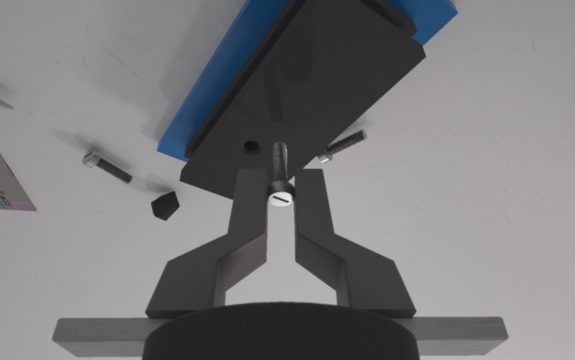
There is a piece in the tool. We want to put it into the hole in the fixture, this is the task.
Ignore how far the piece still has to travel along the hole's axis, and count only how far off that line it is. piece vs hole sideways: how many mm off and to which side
11.2 mm, right
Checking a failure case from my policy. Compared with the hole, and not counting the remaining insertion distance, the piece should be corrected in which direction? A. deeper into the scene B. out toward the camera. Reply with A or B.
A
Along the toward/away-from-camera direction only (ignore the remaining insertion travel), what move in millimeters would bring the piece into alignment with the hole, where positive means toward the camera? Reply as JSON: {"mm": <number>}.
{"mm": -8.5}
